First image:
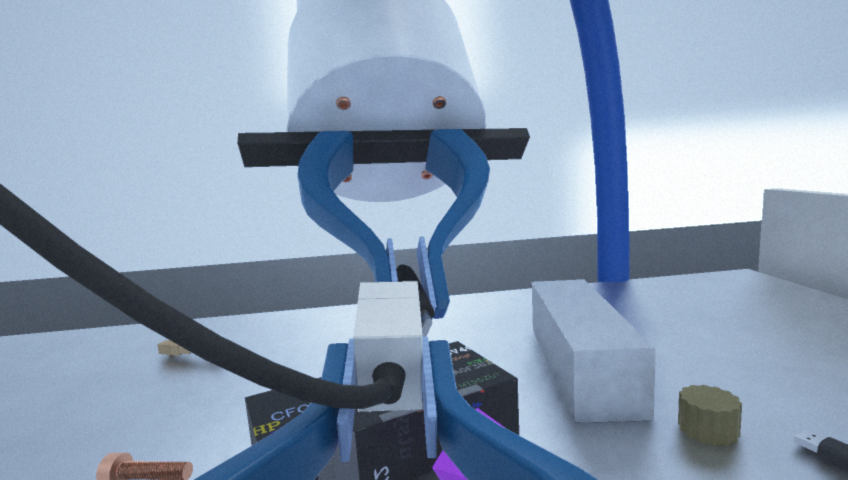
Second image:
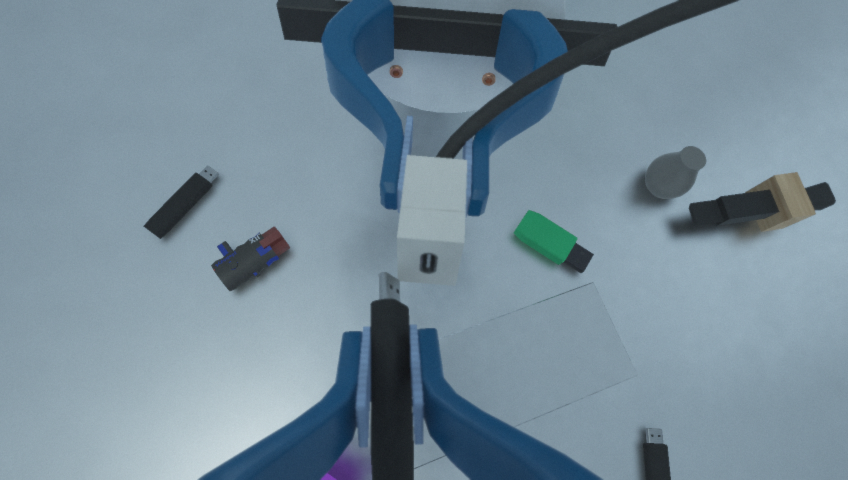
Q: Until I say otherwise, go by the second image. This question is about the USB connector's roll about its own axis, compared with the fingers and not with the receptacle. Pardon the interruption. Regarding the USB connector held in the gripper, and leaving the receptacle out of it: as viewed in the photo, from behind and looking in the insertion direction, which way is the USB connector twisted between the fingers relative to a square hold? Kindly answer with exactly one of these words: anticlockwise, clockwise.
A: anticlockwise
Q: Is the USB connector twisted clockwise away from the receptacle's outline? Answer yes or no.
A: No
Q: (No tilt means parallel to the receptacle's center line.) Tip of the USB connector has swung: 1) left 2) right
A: 1
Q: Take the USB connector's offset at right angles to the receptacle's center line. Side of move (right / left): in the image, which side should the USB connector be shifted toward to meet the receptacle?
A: Right
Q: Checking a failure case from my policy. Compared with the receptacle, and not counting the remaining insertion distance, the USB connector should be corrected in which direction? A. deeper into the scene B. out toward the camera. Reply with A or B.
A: B
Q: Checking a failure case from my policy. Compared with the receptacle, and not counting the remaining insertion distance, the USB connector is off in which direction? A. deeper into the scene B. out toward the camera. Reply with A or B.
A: A
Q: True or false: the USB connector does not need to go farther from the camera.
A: True
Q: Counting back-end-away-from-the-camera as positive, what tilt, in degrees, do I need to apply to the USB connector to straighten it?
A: -8 degrees
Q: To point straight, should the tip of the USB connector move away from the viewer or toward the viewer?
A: away
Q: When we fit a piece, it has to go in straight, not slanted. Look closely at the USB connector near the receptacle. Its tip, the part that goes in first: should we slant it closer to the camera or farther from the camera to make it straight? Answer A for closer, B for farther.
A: B
